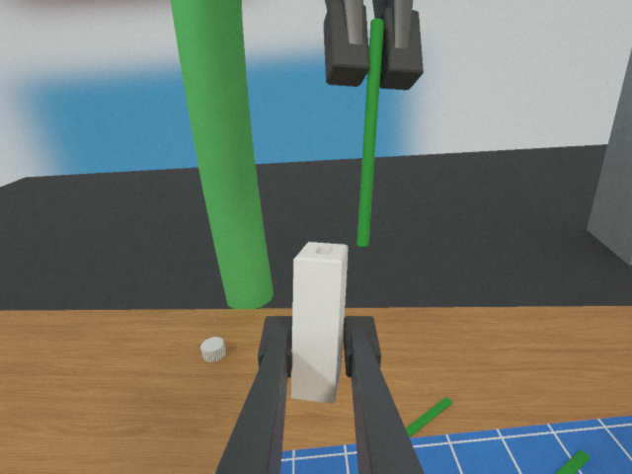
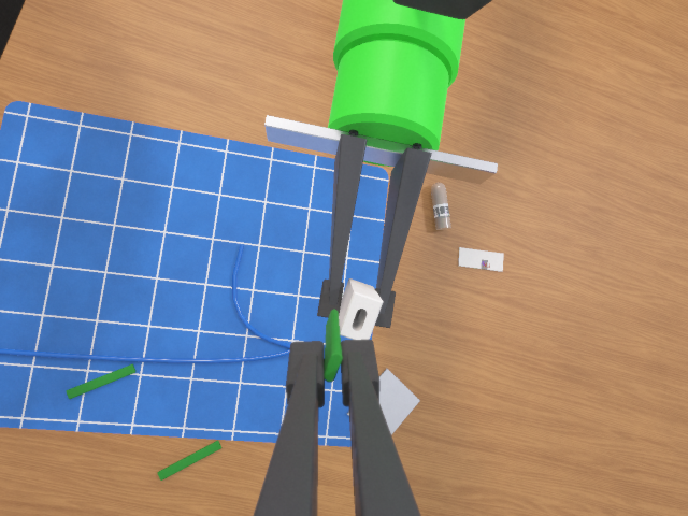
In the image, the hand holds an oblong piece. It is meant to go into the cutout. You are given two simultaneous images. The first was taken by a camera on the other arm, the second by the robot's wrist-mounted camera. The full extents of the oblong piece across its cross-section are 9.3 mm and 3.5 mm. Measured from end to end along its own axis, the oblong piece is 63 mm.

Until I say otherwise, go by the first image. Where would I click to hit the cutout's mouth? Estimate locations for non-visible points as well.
(324, 249)
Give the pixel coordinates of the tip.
(363, 243)
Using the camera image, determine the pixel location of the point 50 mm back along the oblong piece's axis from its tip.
(374, 74)
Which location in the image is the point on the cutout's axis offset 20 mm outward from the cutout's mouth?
(327, 186)
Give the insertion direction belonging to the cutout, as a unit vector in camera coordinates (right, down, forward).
[-0.04, 0.97, 0.24]
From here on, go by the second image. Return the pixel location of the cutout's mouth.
(359, 319)
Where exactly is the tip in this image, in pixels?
(332, 319)
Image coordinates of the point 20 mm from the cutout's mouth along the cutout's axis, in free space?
(362, 331)
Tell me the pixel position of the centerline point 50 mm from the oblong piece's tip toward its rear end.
(332, 353)
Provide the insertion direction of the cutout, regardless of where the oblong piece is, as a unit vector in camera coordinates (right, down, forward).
[-0.04, -0.10, 0.99]
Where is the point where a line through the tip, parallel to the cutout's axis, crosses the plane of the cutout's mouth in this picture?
(332, 318)
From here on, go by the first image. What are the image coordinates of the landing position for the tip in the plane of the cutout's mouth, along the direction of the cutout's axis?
(362, 250)
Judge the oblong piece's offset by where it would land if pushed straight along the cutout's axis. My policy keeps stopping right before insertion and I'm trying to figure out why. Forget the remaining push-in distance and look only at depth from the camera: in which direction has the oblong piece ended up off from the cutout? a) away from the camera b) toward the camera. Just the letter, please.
a
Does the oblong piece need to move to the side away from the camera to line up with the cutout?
No
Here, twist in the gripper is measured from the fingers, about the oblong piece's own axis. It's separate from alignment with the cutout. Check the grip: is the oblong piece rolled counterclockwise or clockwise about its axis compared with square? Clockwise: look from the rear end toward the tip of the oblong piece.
Clockwise
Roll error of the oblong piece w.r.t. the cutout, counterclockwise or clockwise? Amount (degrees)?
0°
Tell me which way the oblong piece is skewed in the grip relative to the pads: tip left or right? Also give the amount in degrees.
0°
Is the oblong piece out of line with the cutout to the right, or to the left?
right
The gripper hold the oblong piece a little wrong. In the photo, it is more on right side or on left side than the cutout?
Right side
